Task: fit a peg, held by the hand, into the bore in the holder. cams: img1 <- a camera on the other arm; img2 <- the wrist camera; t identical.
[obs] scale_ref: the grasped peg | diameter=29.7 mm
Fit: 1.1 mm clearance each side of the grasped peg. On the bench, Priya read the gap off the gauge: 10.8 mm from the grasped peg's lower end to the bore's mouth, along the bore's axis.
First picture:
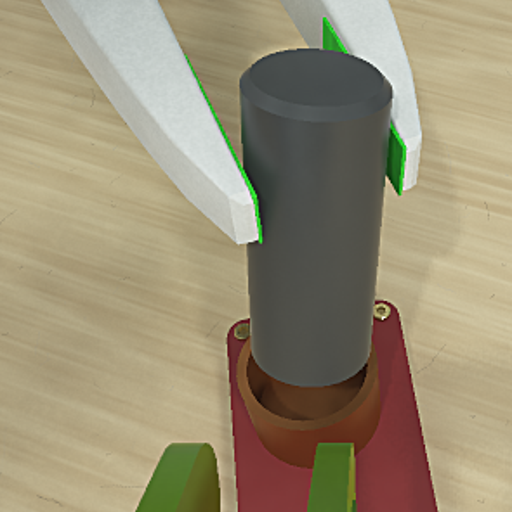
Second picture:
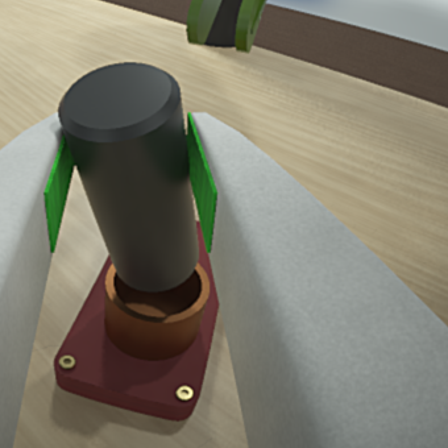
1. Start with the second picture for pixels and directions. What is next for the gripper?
Tilt the peg's upper end 11 degrees to the right and 15 degrees away from the viewer, pivoting on its lower end. Move the peg 2 mm to the right and 2 mm toward the viewer. Then slide it straight in.
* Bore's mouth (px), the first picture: (307, 366)
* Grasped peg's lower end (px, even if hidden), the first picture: (311, 350)
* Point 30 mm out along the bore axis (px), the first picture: (292, 303)
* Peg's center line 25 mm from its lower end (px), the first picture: (312, 272)
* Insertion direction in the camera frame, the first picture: [0.00, 0.51, 0.86]
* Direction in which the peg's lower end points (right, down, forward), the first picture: [-0.10, 0.74, 0.67]
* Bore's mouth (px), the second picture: (158, 282)
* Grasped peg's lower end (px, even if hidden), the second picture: (156, 257)
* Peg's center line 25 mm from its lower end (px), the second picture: (146, 215)
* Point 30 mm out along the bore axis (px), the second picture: (166, 221)
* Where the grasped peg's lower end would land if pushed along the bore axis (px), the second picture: (153, 277)
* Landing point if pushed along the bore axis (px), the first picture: (315, 371)
